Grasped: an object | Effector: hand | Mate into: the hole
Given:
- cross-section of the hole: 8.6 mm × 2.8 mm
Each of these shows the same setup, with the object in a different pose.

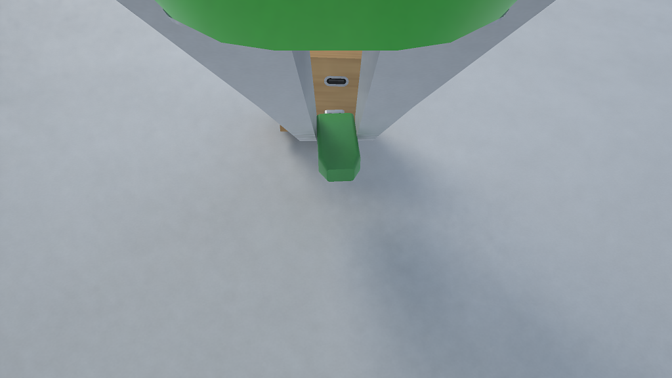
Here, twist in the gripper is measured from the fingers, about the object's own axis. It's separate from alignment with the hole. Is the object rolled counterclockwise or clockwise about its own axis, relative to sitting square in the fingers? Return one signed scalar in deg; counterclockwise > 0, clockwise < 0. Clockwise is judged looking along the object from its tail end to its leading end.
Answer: 0
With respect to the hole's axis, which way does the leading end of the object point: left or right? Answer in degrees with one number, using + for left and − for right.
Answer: 2
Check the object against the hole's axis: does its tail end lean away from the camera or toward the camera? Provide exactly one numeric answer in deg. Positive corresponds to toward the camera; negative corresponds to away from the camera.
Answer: 0
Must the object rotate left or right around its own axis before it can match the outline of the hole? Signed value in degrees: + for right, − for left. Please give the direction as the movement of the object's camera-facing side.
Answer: 3
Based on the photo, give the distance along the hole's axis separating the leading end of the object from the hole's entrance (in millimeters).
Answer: 22.8 mm

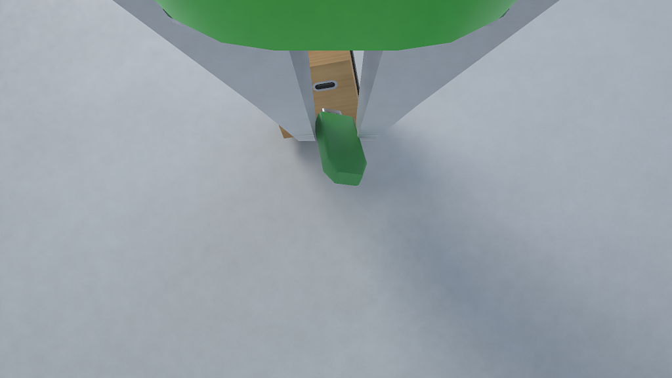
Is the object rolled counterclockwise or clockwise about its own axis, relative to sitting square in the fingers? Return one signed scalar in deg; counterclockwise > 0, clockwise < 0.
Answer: -17
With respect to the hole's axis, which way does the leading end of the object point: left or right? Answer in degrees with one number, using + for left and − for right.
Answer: 7
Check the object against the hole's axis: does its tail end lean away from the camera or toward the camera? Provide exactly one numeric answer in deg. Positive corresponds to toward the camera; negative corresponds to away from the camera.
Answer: 8
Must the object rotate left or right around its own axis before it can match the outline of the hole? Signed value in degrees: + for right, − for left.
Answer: -29
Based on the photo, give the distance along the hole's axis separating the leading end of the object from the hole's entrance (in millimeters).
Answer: 16.3 mm

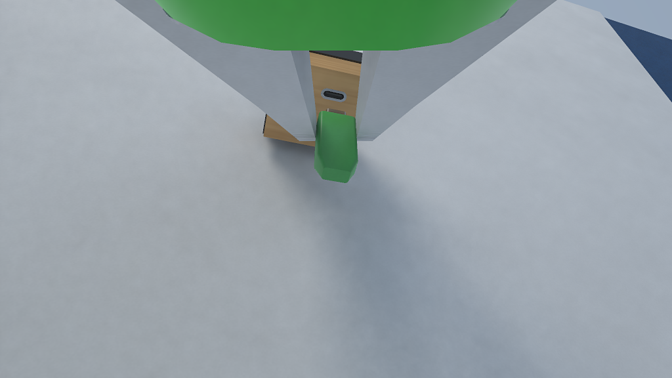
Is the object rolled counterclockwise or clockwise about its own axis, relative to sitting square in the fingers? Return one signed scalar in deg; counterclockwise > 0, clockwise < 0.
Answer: -13
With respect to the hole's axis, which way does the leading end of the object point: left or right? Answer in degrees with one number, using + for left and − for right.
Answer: 0
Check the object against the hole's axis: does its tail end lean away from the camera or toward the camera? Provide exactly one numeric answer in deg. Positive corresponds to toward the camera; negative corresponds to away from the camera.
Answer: -1
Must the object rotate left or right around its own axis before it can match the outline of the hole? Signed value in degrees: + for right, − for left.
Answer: 1
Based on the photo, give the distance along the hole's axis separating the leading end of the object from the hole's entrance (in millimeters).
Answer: 8.8 mm

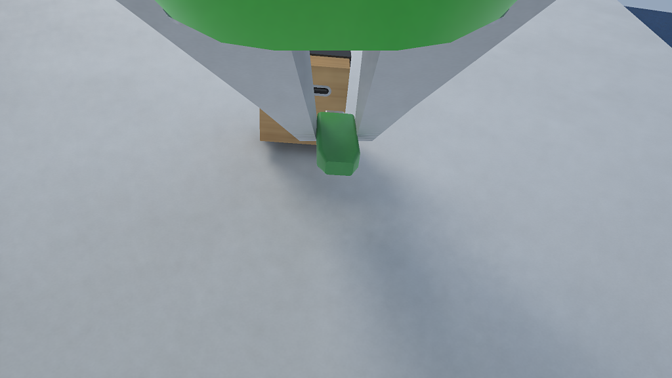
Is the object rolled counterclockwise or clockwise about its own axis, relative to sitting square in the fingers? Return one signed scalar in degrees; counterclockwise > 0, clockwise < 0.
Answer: -6
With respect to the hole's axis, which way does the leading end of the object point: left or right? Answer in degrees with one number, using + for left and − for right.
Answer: 2
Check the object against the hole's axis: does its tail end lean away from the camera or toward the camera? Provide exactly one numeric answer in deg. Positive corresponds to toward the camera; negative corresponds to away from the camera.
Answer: 0
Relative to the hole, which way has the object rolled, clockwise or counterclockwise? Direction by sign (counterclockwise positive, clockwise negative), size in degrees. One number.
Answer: -1
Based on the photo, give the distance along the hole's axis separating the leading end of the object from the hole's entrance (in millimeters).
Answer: 16.6 mm

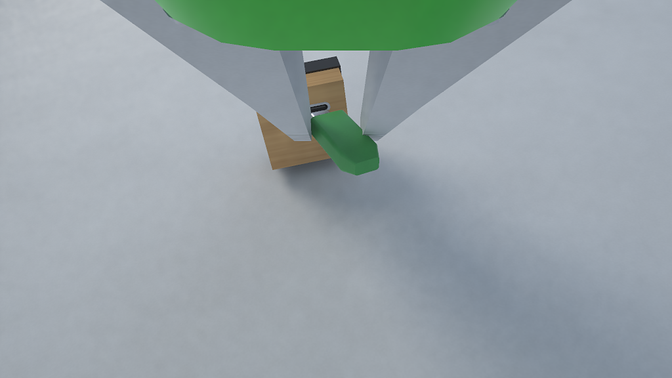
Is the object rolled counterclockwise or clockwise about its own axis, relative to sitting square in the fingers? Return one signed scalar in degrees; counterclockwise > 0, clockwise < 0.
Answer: 0
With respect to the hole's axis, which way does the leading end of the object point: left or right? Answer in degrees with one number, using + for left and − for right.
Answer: 16
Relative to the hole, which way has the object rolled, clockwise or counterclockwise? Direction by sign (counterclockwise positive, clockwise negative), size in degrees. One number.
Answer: -7
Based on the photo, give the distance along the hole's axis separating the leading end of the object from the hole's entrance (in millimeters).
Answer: 10.5 mm
